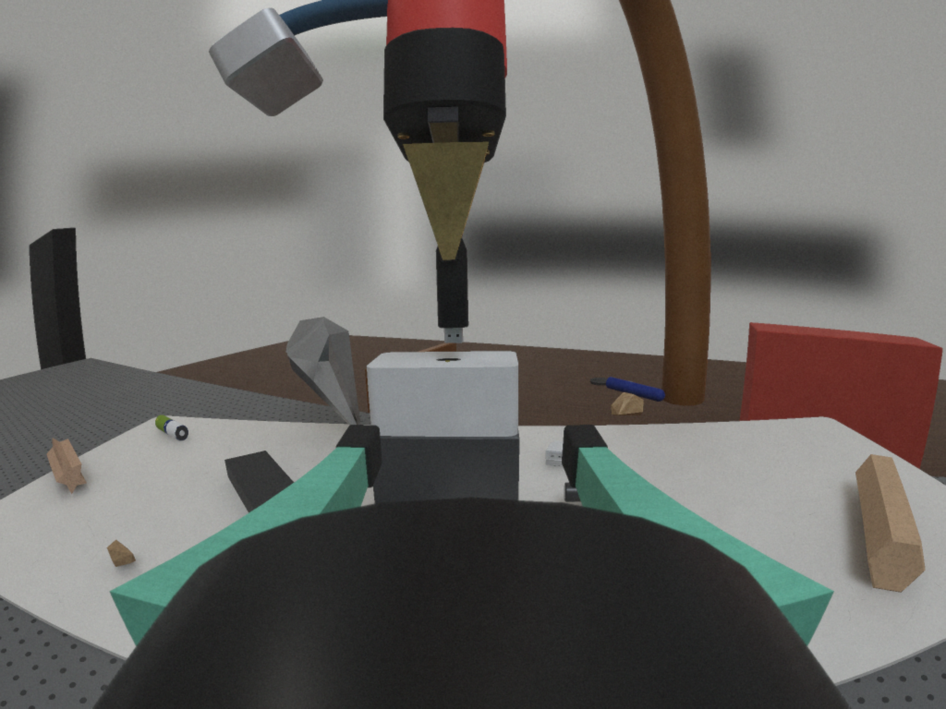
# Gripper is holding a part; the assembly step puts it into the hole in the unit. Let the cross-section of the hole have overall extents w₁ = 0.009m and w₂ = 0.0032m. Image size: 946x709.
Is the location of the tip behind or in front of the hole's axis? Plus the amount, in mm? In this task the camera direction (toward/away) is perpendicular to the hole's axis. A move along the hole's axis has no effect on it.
Hard to tell from this view: probably between 9.0 mm in front and 1.0 mm behind. I'd look again from closer, or from another side.

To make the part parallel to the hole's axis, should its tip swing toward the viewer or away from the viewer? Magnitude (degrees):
Toward, 0.5°

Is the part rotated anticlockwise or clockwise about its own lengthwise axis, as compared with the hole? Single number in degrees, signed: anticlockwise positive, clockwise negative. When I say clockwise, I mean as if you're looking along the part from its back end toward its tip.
4.0

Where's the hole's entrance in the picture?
(448, 359)

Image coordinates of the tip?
(453, 342)

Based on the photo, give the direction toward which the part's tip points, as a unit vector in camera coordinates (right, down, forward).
[0.02, 0.98, 0.22]

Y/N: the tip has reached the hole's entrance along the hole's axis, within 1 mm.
No

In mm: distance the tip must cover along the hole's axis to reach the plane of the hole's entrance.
8.2 mm

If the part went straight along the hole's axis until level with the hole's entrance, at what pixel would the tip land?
(454, 360)

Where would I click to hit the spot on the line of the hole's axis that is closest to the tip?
(448, 341)

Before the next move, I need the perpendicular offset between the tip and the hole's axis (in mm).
3.9 mm
